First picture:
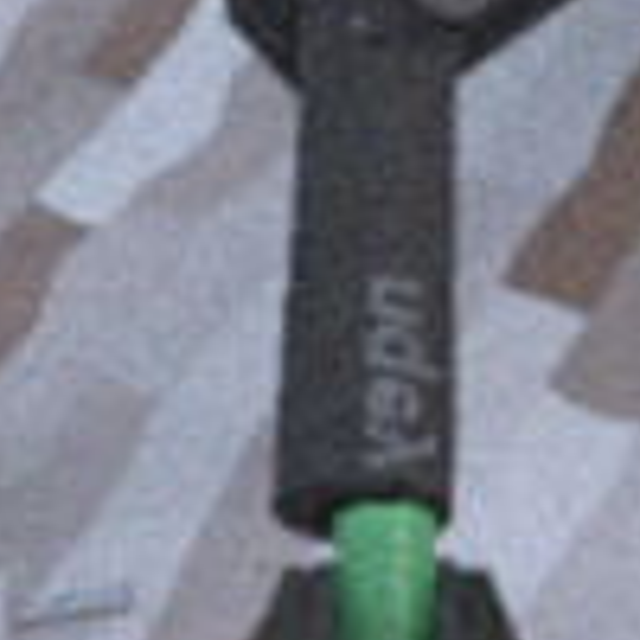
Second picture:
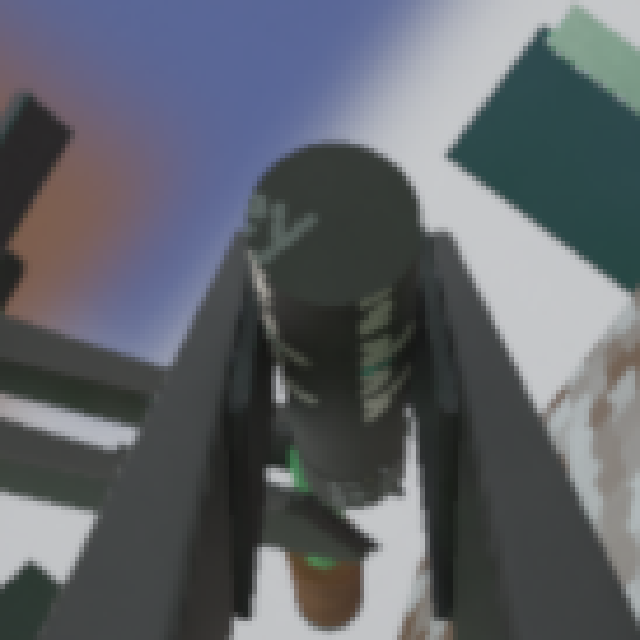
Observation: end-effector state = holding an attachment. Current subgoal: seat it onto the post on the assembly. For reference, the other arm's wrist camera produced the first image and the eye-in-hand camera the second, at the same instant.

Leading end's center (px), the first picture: [362, 517]
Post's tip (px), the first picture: [385, 523]
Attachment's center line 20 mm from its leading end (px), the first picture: [372, 256]
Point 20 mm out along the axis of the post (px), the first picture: [383, 253]
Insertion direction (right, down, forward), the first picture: [0.01, 0.90, -0.43]
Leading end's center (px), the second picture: [353, 458]
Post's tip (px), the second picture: [316, 460]
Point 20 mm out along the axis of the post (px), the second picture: [312, 412]
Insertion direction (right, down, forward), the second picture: [0.01, 0.49, 0.87]
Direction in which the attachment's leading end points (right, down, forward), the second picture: [0.03, 0.46, 0.89]
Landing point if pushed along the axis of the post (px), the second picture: [353, 462]
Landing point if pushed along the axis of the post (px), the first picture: [362, 545]

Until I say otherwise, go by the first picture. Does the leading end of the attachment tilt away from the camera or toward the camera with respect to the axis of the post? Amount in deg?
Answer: 0 deg

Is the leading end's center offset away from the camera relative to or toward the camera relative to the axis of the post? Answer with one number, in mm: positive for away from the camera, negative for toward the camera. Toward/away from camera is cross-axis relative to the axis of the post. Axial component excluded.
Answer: 4.0

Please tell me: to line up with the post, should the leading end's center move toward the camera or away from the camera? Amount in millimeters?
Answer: 4.0 mm toward

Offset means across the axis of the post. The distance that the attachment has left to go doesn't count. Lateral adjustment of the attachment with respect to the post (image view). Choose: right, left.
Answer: Right

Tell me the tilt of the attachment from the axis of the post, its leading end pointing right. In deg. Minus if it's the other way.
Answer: -2

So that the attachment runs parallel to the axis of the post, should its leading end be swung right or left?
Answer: Right

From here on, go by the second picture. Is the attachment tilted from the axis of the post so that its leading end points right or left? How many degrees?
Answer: 1 deg right
